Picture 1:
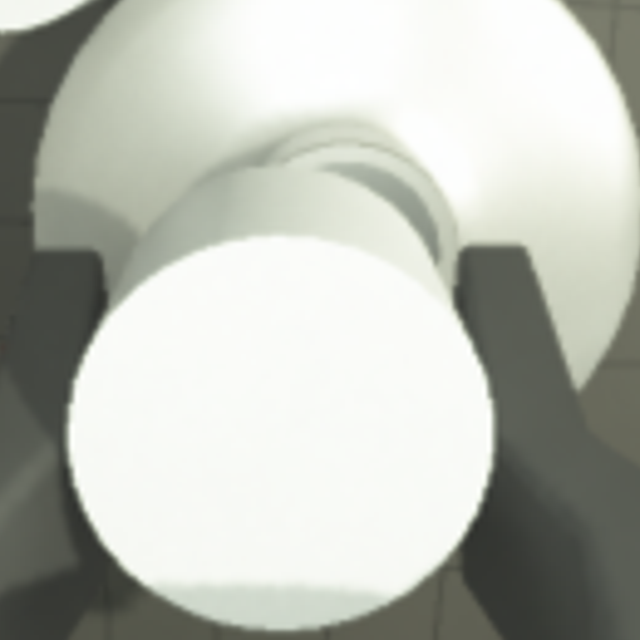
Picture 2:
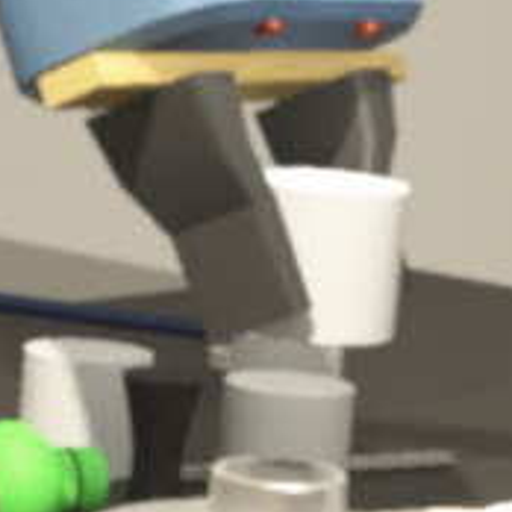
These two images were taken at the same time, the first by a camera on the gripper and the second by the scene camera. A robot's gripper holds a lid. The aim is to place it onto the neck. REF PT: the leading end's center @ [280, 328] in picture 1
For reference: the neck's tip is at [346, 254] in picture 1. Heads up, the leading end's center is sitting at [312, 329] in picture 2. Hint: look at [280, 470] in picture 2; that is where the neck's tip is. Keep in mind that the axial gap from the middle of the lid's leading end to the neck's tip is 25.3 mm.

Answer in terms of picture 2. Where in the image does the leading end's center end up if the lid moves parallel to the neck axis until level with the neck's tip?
[299, 465]
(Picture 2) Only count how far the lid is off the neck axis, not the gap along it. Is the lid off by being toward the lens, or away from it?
Away from the lens, 6.0 mm.
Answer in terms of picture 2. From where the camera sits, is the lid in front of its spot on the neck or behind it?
behind
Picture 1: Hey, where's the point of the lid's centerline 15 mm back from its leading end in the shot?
[280, 385]
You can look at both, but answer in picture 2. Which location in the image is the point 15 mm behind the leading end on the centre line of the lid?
[320, 248]
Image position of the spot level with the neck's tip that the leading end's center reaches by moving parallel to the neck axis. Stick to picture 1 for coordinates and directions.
[281, 256]
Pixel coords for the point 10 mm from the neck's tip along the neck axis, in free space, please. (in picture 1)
[350, 279]
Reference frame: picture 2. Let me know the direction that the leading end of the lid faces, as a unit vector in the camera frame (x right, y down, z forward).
[-0.11, 0.99, 0.13]
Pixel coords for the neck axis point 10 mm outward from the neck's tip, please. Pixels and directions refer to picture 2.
[285, 416]
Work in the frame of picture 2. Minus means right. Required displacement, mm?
3.4 mm
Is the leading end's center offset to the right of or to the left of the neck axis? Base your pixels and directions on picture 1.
left
